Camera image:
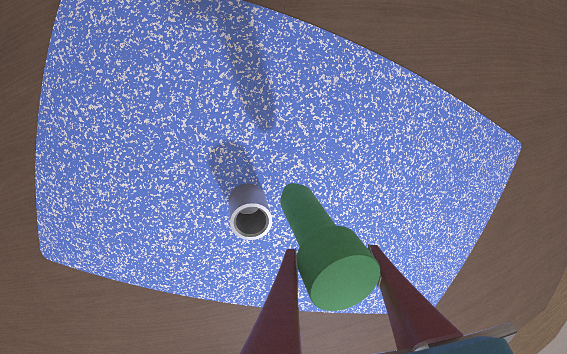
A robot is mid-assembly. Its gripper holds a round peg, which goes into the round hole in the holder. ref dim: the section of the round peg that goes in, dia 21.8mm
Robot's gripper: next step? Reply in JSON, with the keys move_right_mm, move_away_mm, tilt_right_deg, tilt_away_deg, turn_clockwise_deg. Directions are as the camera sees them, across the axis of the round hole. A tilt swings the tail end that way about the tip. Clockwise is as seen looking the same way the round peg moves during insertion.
{"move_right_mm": -33.4, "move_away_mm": 14.6, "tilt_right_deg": -1, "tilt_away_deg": 0, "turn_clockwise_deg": 0}
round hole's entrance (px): [251, 222]
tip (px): [291, 191]
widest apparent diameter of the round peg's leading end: 19 px
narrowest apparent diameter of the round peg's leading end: 16 px
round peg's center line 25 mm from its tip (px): [301, 208]
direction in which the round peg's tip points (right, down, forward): [-0.22, -0.37, 0.90]
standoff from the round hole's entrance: 3 mm
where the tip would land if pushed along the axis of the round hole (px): [290, 189]
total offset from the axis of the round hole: 36 mm
